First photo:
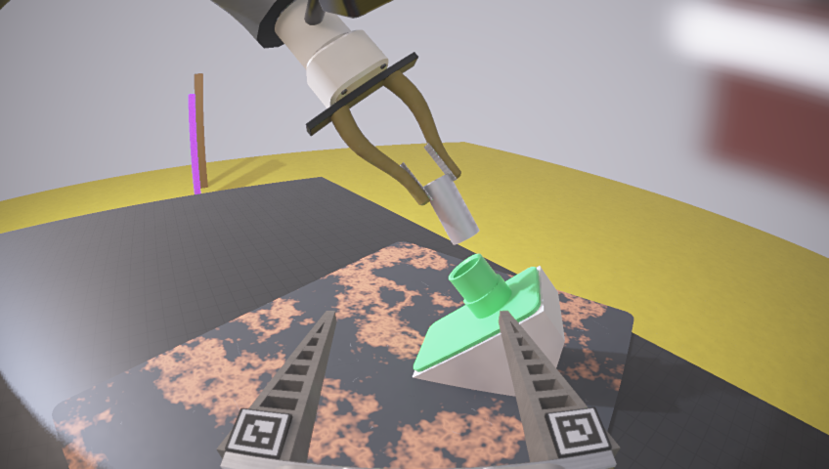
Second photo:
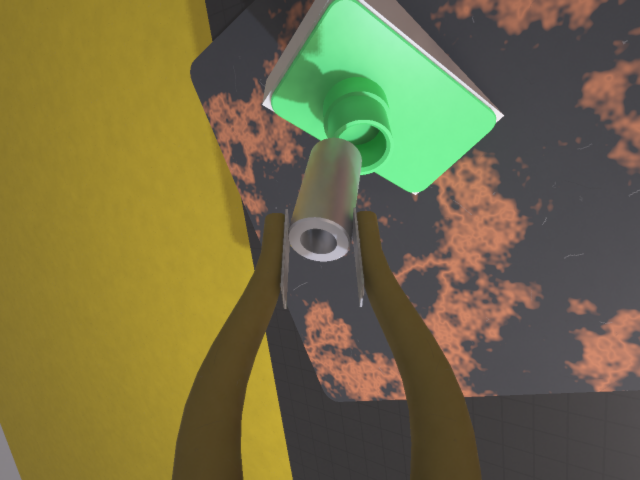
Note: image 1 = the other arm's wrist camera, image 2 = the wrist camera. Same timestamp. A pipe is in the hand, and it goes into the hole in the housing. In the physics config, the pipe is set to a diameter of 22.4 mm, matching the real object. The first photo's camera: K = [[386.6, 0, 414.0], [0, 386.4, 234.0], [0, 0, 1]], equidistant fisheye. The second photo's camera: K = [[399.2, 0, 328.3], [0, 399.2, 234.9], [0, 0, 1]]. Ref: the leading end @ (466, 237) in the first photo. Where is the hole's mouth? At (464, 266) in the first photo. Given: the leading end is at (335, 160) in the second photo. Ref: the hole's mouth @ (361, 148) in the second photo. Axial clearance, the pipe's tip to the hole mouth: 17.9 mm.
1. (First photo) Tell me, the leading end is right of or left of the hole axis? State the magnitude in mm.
right, 14.3 mm

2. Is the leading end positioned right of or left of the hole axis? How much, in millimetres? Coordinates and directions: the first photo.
right, 14.3 mm

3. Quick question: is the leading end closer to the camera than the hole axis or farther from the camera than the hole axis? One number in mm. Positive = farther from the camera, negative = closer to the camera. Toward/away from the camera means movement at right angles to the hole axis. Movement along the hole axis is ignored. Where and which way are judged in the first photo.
-3.0

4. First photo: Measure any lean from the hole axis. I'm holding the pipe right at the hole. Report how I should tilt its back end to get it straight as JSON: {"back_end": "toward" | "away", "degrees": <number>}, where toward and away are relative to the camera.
{"back_end": "toward", "degrees": 3}

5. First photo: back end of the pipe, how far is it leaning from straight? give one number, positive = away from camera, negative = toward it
+3°

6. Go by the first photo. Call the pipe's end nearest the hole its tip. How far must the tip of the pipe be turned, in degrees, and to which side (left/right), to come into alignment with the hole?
9 degrees, right

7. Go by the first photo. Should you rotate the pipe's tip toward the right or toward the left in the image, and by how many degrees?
Toward the right, 9°
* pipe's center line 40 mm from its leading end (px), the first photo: (440, 189)
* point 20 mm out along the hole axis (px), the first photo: (448, 246)
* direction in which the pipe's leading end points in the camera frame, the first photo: [0.49, 0.87, 0.08]
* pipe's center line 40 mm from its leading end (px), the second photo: (321, 225)
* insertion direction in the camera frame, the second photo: [-0.03, -0.72, 0.69]
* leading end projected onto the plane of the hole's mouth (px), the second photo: (334, 137)
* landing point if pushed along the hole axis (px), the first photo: (480, 255)

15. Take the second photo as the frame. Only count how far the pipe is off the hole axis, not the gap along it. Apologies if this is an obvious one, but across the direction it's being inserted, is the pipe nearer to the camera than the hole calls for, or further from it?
nearer

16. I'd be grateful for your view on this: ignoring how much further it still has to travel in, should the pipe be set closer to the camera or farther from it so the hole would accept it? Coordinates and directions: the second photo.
farther

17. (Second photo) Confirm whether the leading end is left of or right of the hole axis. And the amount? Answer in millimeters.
left, 12.0 mm

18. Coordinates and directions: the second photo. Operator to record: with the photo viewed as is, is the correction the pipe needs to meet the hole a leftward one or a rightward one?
Rightward
